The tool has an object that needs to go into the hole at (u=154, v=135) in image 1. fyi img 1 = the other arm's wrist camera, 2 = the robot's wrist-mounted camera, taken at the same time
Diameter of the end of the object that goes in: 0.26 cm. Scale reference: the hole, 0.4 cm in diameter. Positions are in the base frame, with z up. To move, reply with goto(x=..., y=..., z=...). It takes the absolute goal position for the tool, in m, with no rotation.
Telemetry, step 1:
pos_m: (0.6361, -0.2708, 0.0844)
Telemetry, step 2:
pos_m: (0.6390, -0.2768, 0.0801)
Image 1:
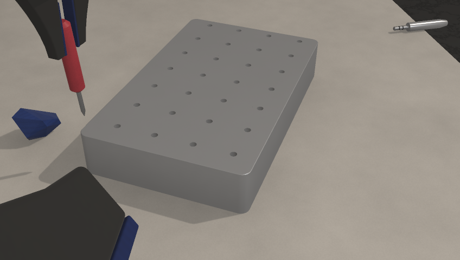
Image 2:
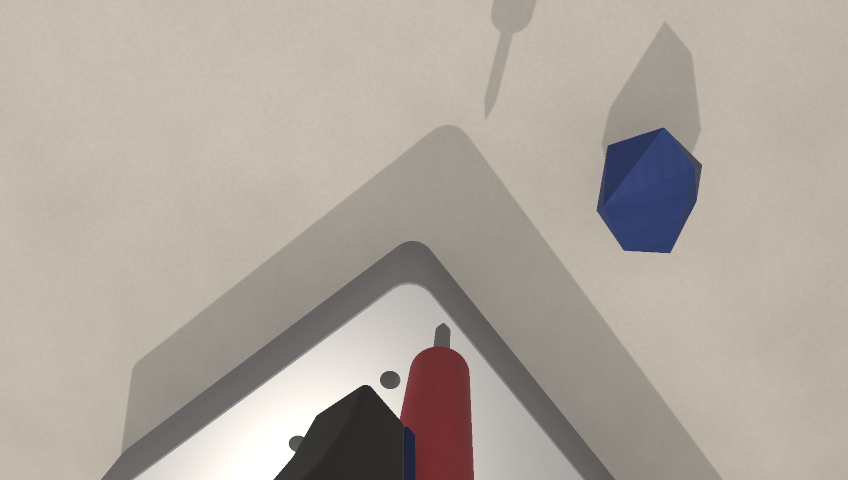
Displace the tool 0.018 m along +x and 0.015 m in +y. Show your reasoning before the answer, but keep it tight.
Now at (0.6390, -0.2768, 0.0801)
Move by (0.0180, 0.0150, 0.0000)
x: 0.6390 + 0.0180 = 0.6570
y: -0.2768 + 0.0150 = -0.2618
z: 0.0801 + 0.0000 = 0.0801
=> goto(x=0.6570, y=-0.2618, z=0.0801)

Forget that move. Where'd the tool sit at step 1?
(0.6361, -0.2708, 0.0844)

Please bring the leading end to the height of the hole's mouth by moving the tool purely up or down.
goto(x=0.6390, y=-0.2768, z=0.0735)
